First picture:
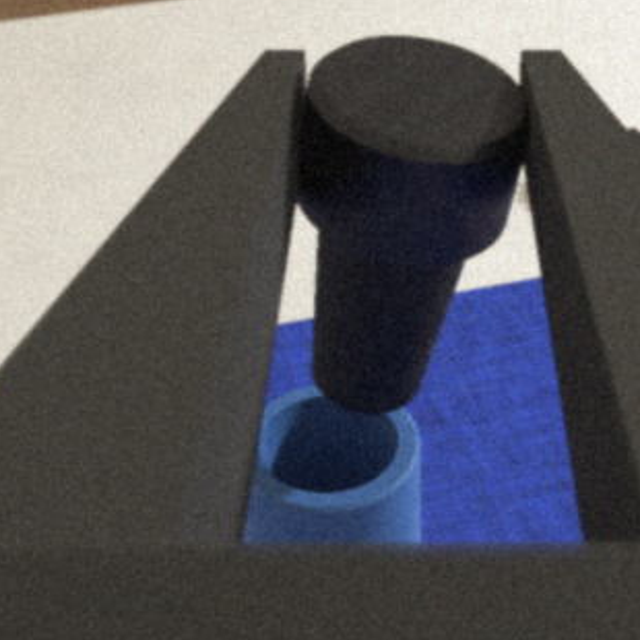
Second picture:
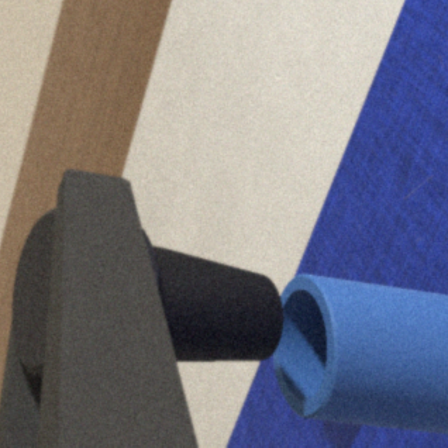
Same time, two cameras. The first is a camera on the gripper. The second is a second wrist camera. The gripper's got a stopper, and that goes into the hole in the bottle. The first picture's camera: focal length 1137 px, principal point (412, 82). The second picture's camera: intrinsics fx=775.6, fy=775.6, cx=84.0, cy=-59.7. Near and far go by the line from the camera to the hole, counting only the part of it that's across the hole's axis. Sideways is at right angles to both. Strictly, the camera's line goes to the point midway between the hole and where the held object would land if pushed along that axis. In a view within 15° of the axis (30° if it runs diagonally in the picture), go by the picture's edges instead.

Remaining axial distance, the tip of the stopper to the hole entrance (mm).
9 mm

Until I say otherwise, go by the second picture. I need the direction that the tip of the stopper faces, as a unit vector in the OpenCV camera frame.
[0.89, 0.28, 0.35]

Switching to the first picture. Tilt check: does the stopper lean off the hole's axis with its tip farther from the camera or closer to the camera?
farther

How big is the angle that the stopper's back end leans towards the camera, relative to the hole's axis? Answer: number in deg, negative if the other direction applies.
+7

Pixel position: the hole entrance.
(329, 441)

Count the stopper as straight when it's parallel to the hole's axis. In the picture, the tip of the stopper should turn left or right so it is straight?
right

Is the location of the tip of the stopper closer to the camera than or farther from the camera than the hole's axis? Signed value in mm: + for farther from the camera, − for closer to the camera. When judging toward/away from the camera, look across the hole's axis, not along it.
0

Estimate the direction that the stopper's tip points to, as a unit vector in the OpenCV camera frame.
[-0.16, 0.85, 0.51]

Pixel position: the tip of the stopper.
(366, 371)

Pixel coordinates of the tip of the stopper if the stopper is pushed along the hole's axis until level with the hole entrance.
(367, 436)

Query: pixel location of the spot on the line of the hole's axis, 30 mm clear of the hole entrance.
(319, 207)

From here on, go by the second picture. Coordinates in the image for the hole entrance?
(301, 343)

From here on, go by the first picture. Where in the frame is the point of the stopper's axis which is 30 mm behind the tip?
(411, 144)

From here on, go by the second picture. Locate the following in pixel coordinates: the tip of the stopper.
(258, 316)

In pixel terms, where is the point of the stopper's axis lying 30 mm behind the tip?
(82, 293)

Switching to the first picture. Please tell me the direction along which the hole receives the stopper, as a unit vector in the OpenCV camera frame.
[0.00, 0.91, 0.42]

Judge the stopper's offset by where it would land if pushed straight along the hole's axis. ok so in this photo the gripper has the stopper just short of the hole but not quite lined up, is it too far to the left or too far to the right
too far to the right

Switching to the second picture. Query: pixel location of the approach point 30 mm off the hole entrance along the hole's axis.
(118, 319)

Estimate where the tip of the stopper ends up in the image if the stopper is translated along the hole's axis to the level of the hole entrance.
(311, 323)

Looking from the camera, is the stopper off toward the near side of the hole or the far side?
Near side

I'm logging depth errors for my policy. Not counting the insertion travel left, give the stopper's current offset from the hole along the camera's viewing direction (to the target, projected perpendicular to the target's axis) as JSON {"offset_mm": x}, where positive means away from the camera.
{"offset_mm": -3}
